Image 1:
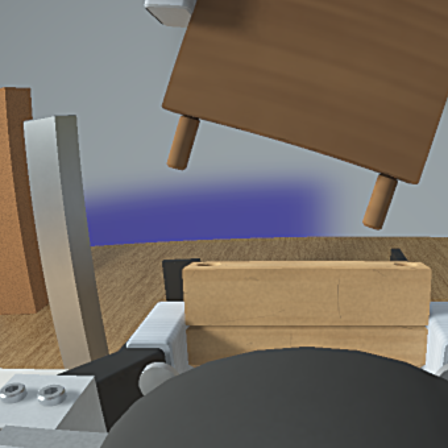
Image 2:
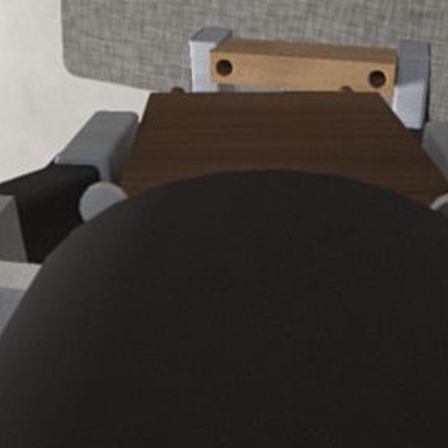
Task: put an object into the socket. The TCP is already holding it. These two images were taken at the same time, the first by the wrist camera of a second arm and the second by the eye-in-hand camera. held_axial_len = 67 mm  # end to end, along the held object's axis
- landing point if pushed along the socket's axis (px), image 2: (274, 79)
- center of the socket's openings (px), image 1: (307, 263)
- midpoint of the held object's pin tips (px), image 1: (272, 196)
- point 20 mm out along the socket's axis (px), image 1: (307, 176)
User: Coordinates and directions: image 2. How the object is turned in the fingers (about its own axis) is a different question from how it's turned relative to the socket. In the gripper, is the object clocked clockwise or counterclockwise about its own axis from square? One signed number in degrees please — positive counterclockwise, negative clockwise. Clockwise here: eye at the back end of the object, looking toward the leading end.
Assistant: 0
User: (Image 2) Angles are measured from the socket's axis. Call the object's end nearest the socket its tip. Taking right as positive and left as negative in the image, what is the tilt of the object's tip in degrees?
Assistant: -18°
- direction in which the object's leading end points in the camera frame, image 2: [-0.11, -0.41, 0.90]
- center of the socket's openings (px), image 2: (299, 73)
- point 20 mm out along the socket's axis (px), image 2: (286, 90)
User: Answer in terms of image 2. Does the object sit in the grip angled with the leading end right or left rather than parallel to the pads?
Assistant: left
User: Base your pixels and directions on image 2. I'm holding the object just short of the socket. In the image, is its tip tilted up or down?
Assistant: Up
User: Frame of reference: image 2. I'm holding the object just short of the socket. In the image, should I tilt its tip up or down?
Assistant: Down
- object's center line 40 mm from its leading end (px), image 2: (275, 153)
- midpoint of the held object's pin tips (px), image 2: (261, 93)
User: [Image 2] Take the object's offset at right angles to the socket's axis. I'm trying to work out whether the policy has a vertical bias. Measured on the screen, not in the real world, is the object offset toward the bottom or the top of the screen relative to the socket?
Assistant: Bottom
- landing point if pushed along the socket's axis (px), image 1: (273, 265)
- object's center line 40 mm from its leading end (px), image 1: (328, 28)
